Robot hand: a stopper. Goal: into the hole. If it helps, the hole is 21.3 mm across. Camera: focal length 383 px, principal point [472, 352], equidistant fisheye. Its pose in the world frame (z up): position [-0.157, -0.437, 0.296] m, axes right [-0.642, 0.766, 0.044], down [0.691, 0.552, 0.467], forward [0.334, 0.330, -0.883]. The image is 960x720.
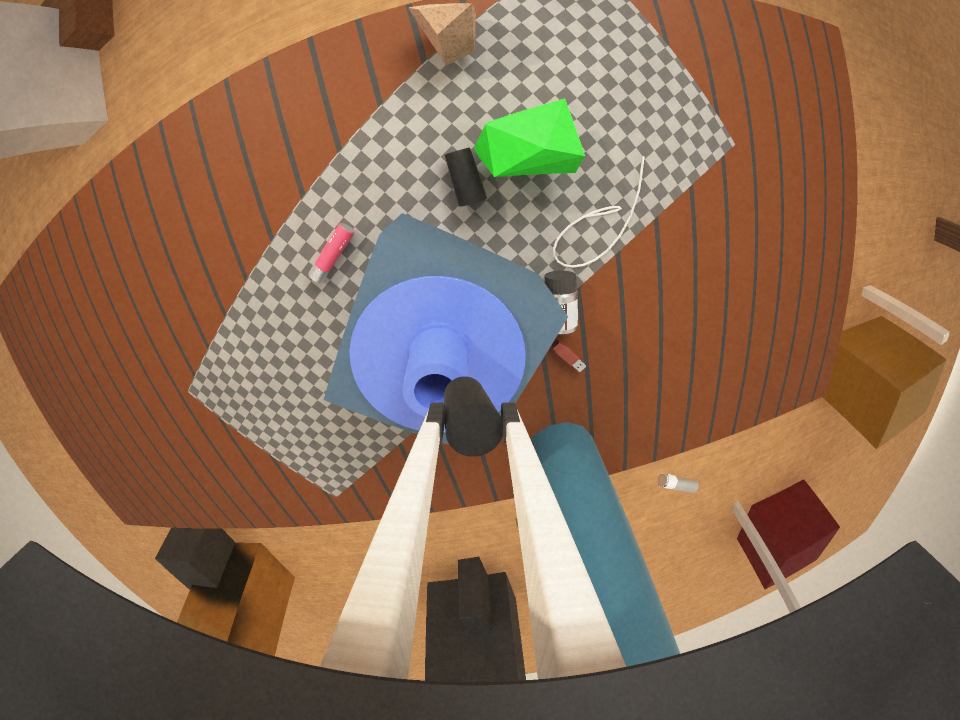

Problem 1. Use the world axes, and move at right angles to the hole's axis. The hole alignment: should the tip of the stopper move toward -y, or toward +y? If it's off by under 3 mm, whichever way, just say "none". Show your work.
Move to the right ≈ -13.7 mm, along [-0.61, 0.79, 0.00]
Move away from the viewer ≈ 4.8 mm, along [0.79, 0.61, 0.00]
y: -13.7 × 0.79 + 4.8 × 0.61 = -7.9 mm
So: -y
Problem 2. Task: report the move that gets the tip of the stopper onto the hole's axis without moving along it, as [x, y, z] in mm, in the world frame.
[12.2, -8.0, 0.0]
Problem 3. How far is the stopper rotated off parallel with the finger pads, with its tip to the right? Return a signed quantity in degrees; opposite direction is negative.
-7
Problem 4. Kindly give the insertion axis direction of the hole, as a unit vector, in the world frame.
[0.00, 0.00, -1.00]
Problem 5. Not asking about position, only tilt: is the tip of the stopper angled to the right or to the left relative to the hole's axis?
Left
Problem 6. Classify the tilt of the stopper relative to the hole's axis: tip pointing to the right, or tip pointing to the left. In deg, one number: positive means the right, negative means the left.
-4
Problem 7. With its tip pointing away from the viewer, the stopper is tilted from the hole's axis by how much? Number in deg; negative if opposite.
15
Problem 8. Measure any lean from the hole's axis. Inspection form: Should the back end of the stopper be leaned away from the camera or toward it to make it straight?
The back end should be leaned 15° away from the camera.
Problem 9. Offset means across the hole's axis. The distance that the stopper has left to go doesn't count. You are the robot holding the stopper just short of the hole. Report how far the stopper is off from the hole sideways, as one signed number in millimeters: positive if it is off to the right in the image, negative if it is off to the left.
+13.7 mm
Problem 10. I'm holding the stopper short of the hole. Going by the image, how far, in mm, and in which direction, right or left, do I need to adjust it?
13.7 mm, left
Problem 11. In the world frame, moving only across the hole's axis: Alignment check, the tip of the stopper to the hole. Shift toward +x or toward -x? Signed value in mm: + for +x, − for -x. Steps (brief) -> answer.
Move to the right ≈ -13.7 mm, along [-0.61, 0.79, 0.00]
Move away from the viewer ≈ 4.8 mm, along [0.79, 0.61, 0.00]
x: -13.7 × -0.61 + 4.8 × 0.79 = 12.1 mm
So: 12.1
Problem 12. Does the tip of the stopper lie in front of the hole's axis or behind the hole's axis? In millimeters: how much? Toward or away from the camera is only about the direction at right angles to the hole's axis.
In front, 4.8 mm
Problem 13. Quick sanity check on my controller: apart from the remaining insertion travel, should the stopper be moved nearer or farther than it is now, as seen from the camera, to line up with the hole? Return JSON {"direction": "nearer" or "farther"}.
{"direction": "farther"}
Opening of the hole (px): [435, 392]
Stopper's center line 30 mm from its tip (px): [471, 420]
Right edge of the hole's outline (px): [457, 392]
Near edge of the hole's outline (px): [435, 373]
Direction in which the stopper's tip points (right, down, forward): [-0.12, -0.22, 0.97]
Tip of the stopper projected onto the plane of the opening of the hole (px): [463, 384]
